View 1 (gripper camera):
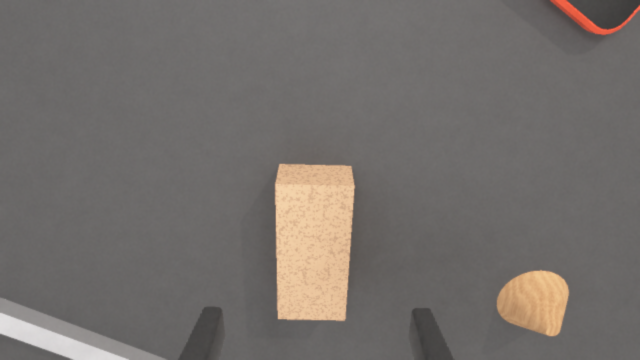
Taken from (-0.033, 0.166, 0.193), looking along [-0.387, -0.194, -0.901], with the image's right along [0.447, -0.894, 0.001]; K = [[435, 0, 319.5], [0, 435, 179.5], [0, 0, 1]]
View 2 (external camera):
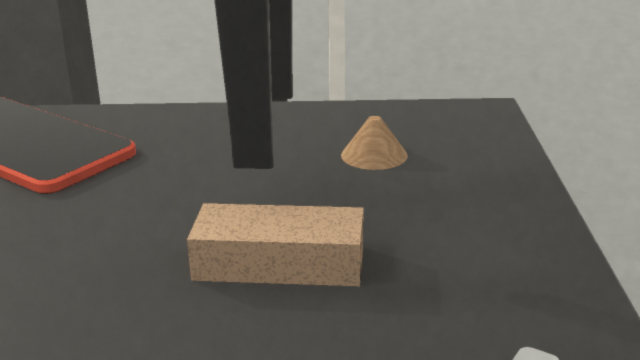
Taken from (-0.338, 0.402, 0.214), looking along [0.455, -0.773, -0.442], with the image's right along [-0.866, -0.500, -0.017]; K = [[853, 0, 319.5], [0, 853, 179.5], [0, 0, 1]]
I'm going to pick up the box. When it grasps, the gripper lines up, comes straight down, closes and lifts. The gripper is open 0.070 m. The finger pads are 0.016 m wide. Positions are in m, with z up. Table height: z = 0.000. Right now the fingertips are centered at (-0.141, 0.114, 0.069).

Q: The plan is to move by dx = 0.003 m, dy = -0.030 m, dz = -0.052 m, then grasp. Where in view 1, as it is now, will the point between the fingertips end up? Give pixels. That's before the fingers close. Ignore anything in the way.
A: (373, 263)

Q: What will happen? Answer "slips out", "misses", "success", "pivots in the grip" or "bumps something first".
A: bumps something first

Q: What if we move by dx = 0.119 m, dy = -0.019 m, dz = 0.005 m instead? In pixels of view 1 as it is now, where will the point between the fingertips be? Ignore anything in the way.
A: (575, 60)

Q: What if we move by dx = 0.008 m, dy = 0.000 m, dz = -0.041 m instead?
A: (325, 246)

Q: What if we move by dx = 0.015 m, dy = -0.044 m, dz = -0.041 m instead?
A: (415, 269)
